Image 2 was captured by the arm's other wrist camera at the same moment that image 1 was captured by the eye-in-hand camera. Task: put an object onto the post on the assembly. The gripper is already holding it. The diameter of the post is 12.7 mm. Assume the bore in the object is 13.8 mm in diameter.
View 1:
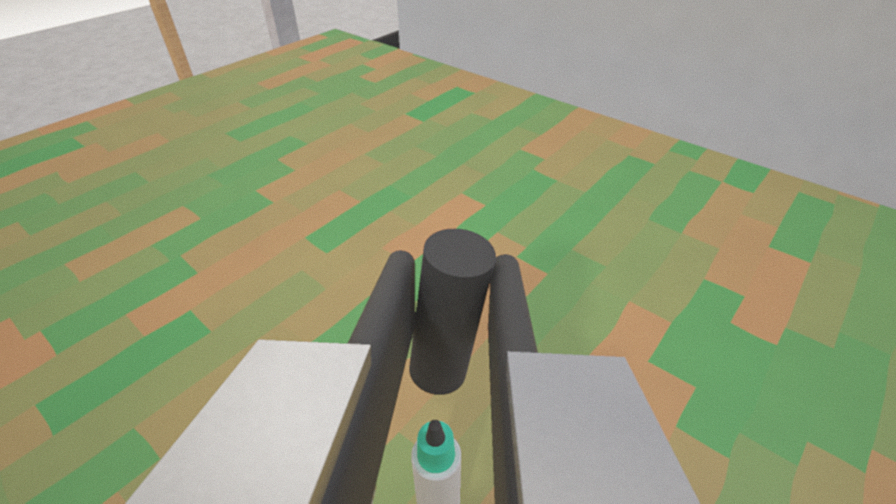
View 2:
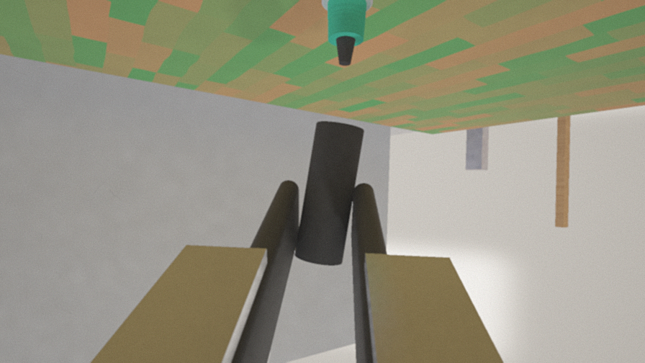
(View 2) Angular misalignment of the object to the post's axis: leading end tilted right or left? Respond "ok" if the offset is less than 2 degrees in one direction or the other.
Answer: Right

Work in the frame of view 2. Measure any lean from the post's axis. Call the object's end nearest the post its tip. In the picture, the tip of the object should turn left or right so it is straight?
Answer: left

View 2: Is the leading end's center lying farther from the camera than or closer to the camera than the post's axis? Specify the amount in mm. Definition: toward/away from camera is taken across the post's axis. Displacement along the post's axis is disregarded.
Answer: Farther, 6.7 mm

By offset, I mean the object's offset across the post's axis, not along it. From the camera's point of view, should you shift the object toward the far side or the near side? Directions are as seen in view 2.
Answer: The near side

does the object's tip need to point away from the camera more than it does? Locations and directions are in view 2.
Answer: yes

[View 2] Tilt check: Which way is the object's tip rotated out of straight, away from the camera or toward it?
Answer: The tip is rotated 2° toward the camera.
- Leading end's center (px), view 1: (437, 370)
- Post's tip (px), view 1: (434, 425)
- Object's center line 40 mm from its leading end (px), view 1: (456, 269)
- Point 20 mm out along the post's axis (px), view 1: (433, 389)
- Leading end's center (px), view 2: (340, 126)
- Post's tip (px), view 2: (344, 63)
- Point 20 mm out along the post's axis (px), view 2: (342, 125)
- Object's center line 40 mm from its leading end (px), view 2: (321, 242)
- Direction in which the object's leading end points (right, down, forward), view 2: [0.16, -0.99, -0.01]
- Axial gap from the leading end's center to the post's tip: 19.1 mm
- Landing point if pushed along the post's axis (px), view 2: (342, 70)
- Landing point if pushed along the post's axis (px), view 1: (438, 405)

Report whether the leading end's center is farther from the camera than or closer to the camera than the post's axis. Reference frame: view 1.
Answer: Farther

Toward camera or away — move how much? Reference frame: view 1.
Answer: 6.6 mm toward the camera.

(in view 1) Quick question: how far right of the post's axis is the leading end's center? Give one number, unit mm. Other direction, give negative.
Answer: 1.5
